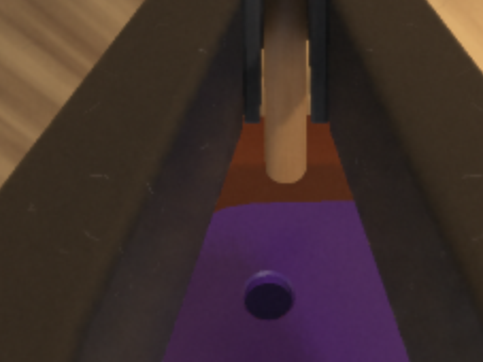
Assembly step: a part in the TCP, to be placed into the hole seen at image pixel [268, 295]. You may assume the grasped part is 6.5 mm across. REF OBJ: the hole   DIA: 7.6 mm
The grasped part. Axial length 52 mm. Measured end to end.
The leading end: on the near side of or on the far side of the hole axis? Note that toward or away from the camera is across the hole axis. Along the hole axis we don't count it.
Far side
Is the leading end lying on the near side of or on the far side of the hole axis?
Far side
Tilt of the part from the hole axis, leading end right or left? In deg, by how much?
0°
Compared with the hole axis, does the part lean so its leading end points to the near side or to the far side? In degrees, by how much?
2° to the near side
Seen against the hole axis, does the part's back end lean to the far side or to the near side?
Far side
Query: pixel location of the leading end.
(285, 166)
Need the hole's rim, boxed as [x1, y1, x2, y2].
[244, 273, 292, 318]
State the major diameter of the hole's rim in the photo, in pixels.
49
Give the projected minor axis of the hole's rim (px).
44
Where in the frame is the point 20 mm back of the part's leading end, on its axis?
(285, 77)
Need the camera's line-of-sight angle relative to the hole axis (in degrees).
32
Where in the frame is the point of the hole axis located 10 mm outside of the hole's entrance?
(267, 257)
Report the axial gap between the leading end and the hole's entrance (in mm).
11.5
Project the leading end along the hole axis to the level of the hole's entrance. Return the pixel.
(286, 211)
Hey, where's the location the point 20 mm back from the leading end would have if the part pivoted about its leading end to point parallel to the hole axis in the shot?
(285, 81)
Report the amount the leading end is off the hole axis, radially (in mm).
15.5
